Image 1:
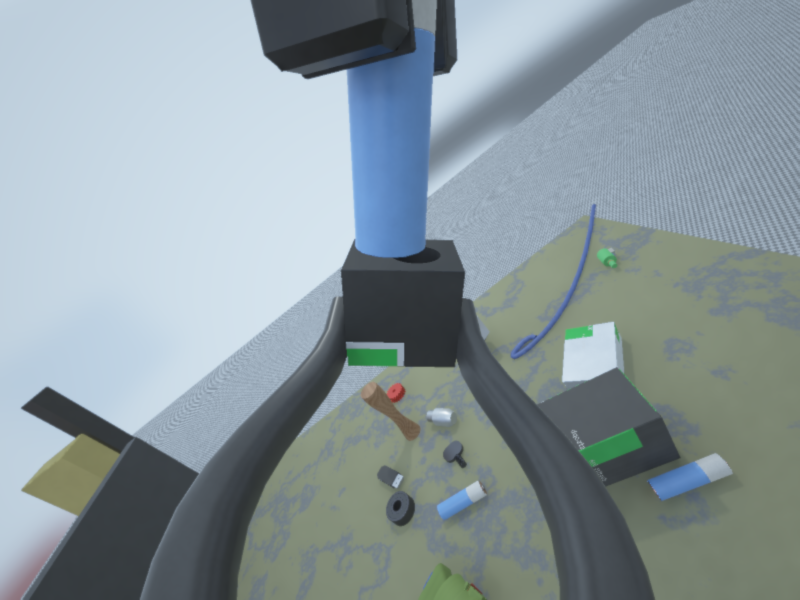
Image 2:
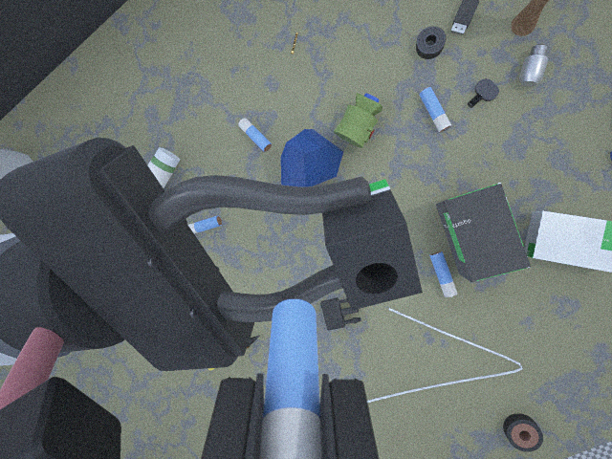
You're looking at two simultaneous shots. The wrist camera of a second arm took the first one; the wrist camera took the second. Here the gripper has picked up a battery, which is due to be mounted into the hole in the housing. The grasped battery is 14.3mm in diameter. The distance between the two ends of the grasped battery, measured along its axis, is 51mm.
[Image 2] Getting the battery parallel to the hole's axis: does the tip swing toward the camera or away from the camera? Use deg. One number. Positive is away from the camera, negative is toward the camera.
0
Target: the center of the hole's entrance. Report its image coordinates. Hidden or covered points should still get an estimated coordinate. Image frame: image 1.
[415, 254]
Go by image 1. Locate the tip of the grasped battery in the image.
[390, 246]
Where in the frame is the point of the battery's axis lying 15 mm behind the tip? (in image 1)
[390, 169]
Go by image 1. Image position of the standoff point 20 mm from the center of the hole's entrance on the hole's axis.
[417, 184]
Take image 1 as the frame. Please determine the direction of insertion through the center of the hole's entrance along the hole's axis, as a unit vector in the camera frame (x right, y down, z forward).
[-0.01, 0.88, 0.47]
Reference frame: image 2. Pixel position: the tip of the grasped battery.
[294, 313]
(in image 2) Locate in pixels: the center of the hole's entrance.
[376, 278]
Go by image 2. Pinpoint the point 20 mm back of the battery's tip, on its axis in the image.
[293, 367]
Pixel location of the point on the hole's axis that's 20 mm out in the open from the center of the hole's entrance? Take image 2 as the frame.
[388, 323]
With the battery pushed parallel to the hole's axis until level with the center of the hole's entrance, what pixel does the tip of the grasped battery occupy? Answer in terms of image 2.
[294, 287]
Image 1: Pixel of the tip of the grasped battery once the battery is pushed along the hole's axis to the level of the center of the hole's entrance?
[390, 298]
